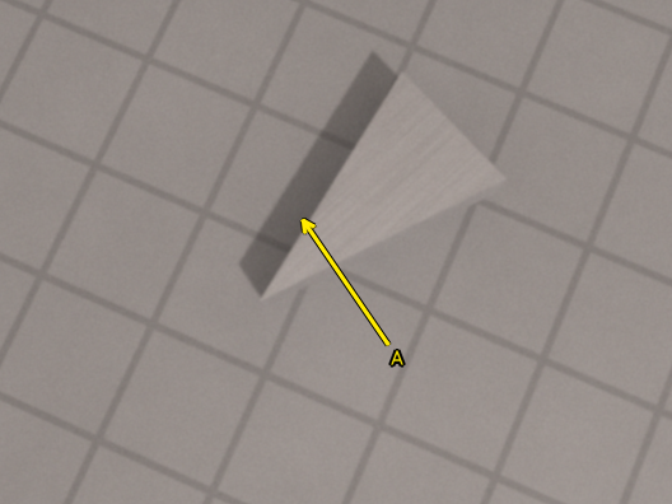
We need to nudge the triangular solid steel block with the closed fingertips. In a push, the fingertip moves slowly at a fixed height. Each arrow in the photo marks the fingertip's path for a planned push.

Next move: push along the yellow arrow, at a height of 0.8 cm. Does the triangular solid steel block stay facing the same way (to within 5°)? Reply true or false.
false
